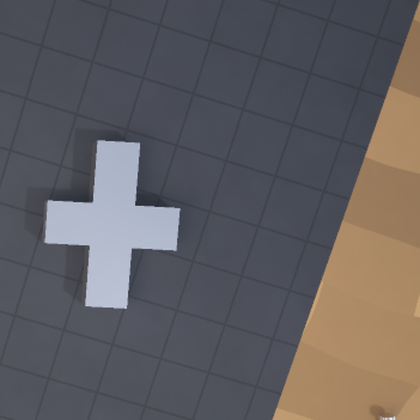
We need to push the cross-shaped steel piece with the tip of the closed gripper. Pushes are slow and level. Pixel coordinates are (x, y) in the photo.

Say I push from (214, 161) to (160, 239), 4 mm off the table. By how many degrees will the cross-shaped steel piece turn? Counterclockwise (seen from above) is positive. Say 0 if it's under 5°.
-22
